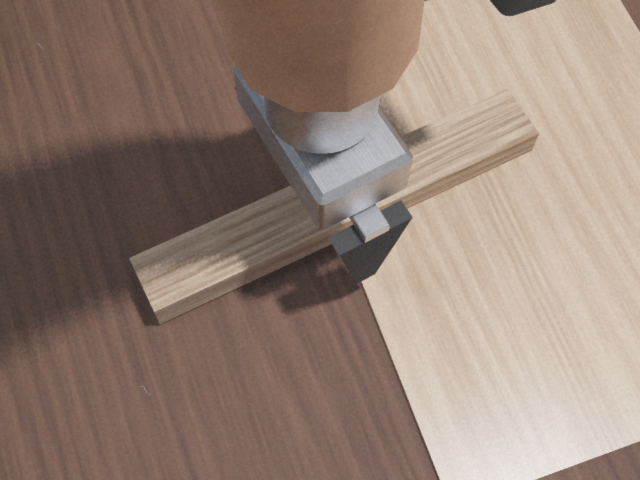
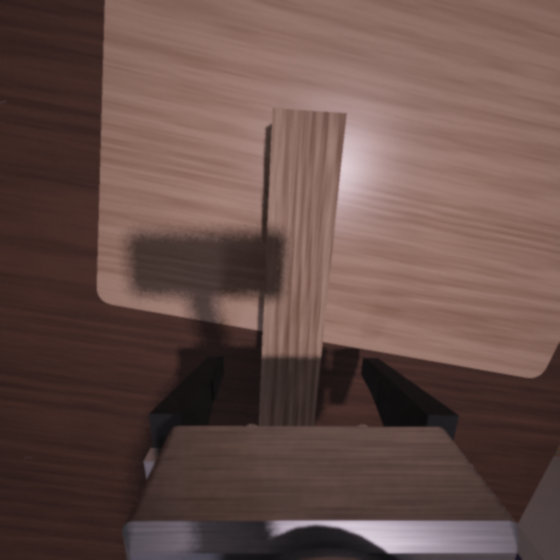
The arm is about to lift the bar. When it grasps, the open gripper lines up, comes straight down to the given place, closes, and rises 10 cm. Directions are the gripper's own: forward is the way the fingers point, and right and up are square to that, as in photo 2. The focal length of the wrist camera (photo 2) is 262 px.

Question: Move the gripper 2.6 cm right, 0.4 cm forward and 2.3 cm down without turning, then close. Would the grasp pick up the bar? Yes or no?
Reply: No

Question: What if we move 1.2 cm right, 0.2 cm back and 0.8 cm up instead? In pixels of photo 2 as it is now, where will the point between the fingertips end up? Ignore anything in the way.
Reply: [316, 354]

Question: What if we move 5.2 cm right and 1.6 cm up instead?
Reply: [389, 339]
